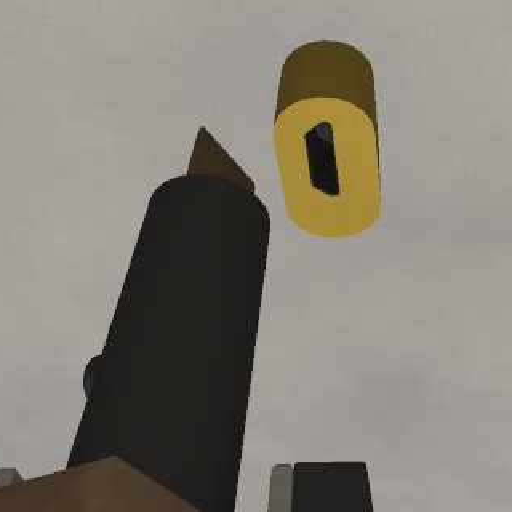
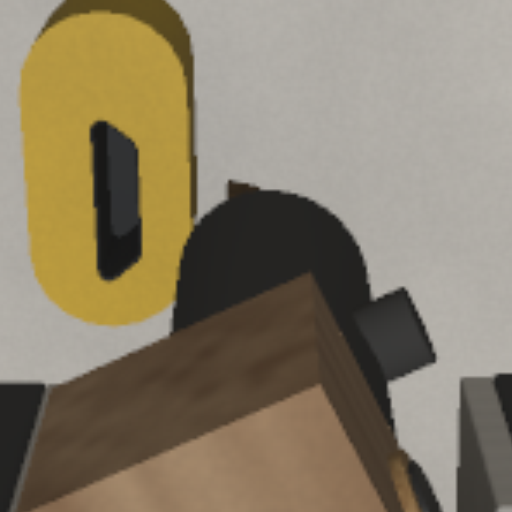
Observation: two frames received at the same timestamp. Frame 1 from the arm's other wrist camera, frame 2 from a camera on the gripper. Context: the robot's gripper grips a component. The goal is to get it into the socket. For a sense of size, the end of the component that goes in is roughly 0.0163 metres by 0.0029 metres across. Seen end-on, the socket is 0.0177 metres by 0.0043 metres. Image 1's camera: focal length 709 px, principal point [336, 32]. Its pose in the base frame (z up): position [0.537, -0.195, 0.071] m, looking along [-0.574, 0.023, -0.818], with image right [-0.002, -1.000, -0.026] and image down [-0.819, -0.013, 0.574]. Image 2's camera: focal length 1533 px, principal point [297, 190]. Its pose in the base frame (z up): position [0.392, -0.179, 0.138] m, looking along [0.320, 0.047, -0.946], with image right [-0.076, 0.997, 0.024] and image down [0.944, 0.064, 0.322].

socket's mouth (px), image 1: [321, 160]
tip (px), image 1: [223, 158]
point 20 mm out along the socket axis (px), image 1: [316, 255]
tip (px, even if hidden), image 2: [272, 238]
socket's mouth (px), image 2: [117, 202]
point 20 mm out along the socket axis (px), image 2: [98, 271]
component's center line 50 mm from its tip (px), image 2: [278, 469]
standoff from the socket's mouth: 2.0 mm
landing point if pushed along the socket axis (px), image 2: [272, 231]
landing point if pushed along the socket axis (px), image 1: [224, 149]

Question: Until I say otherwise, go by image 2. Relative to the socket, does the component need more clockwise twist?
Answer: Yes.

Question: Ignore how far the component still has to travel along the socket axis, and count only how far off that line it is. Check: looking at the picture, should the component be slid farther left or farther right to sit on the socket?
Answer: Farther left

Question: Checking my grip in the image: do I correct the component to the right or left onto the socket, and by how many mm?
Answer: Left, 17.0 mm

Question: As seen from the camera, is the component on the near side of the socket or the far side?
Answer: far

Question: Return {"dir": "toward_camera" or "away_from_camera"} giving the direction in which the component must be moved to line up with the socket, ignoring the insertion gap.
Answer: {"dir": "toward_camera"}

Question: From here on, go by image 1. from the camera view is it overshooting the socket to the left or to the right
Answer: to the left

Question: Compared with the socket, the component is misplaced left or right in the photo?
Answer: Left
